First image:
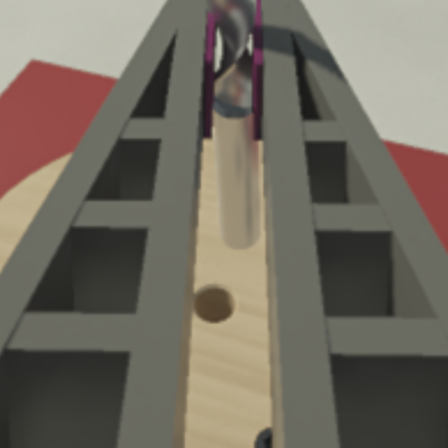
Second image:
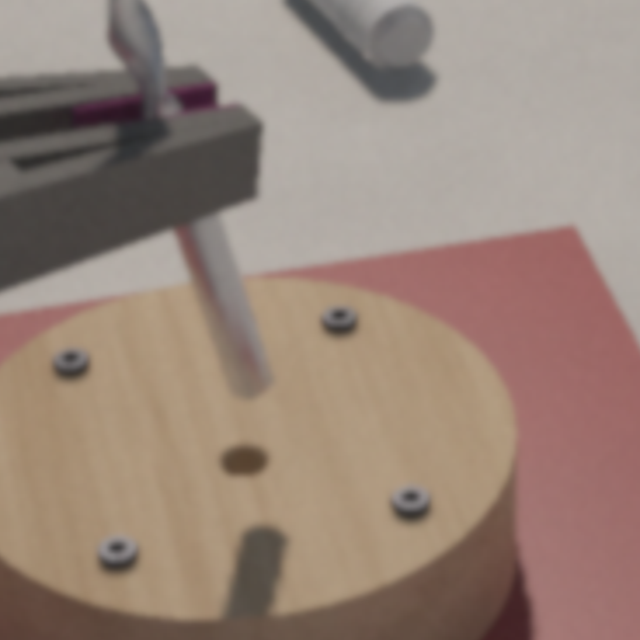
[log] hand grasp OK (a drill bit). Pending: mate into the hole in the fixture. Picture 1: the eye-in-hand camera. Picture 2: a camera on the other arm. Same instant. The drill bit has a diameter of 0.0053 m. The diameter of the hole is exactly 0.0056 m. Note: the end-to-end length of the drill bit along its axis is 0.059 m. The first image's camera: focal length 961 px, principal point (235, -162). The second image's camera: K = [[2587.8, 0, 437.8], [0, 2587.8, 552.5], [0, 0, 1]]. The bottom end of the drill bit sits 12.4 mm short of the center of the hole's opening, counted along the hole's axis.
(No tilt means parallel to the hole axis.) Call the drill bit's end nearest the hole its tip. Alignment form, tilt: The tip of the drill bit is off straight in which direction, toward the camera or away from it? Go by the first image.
The tip is off straight by 12° away from the camera.
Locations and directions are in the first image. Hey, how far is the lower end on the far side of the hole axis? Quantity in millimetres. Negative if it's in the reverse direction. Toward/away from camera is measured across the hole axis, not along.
0
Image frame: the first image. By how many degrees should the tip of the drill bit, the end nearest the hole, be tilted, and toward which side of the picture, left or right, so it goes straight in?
2° to the left
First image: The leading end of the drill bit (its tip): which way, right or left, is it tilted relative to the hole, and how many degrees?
Right, 2°
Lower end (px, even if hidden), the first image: (240, 232)
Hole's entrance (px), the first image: (214, 303)
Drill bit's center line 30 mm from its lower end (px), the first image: (233, 75)
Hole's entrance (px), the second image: (244, 460)
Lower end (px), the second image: (252, 386)
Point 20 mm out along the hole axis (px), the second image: (231, 315)
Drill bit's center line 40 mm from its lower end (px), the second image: (151, 90)
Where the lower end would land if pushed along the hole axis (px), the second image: (259, 475)
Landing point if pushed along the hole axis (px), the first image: (240, 302)
